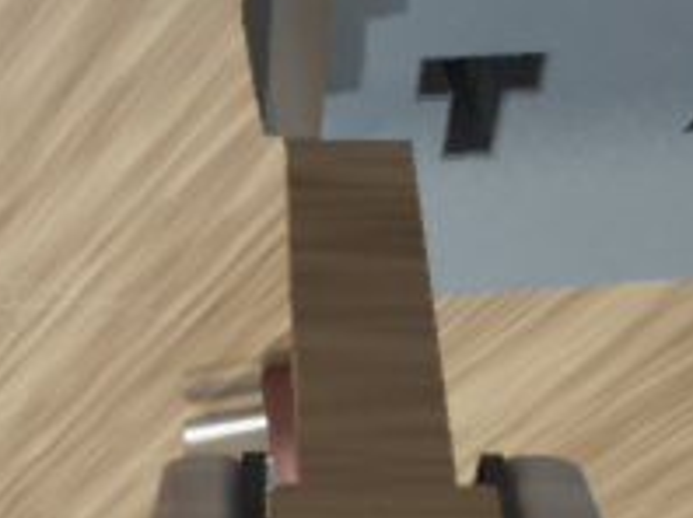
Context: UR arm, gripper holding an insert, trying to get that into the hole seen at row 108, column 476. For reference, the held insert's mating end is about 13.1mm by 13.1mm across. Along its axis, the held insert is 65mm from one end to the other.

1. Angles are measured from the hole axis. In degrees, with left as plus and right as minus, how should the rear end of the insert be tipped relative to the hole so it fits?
-7°
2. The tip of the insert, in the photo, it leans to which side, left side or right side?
right
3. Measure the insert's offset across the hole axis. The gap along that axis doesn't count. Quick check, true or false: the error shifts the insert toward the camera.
True
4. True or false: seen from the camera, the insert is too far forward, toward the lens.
True
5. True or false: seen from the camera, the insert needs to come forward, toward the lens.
False
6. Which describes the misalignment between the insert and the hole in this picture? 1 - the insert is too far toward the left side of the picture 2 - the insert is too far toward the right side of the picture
1
